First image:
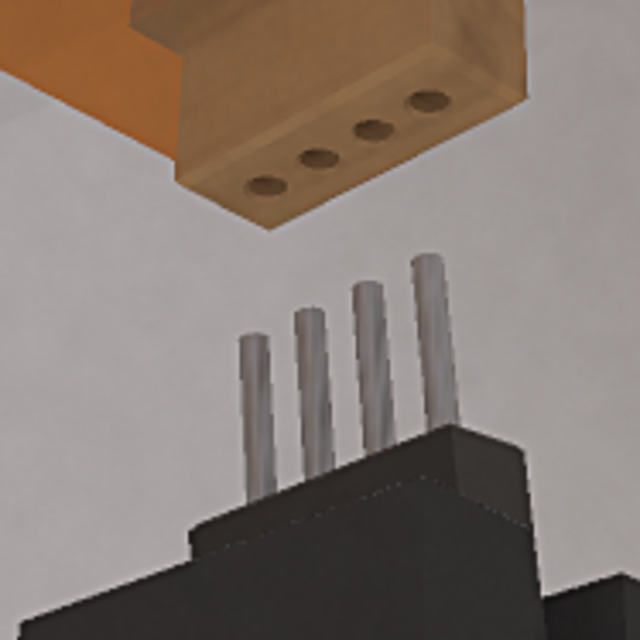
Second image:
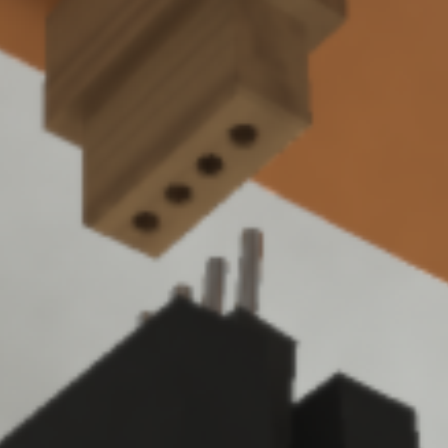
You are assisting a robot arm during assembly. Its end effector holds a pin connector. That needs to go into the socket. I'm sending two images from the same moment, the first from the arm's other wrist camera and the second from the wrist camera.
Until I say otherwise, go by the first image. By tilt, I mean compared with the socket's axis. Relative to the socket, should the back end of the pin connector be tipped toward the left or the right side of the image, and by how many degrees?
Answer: Toward the left side, 5.1 degrees
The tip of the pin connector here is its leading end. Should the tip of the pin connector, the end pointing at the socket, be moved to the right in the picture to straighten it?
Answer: Yes
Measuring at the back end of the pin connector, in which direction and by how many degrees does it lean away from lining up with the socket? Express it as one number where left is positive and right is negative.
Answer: -5.1°
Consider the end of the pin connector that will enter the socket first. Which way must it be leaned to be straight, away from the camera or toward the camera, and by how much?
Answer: Away from the camera, 5.0°
